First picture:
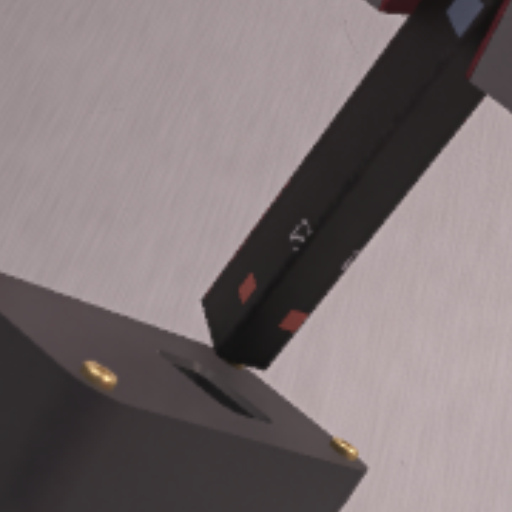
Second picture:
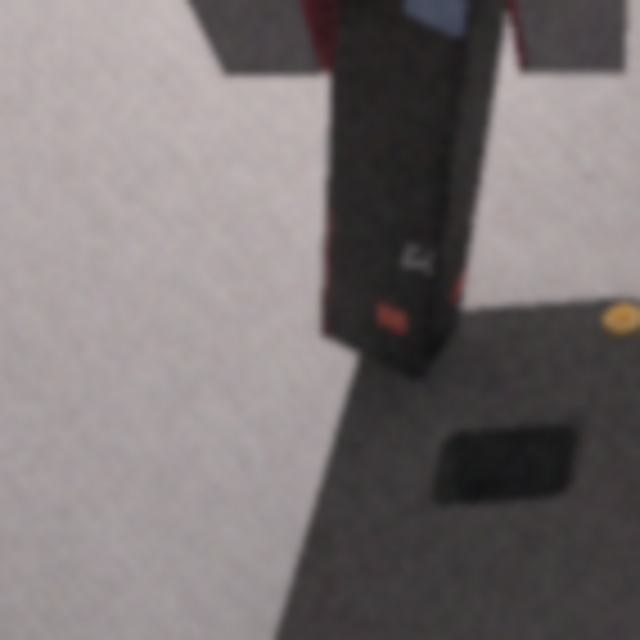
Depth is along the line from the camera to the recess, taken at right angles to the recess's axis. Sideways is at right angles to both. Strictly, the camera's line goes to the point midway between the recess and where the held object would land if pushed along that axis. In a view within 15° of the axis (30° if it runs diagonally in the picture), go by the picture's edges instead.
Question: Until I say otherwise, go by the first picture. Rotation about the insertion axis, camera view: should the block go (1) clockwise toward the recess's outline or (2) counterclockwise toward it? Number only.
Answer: 2
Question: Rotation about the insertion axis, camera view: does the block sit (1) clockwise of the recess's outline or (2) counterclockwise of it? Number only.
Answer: 1
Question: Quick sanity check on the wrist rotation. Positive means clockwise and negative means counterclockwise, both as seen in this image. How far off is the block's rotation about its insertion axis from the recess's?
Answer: 21°
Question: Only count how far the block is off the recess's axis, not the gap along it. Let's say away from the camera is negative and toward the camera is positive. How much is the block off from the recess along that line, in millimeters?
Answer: -24.4 mm
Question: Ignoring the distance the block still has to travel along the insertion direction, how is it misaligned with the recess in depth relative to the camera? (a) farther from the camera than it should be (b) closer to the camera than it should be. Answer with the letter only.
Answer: a
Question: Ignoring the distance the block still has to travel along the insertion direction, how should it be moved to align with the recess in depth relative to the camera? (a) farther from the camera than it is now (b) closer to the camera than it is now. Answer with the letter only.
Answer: b
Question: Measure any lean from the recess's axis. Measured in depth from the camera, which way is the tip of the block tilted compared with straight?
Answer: Away from the camera
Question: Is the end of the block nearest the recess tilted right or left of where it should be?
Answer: left
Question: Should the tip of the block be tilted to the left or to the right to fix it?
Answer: The tip should be tilted to the right.
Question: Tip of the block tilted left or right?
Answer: Left
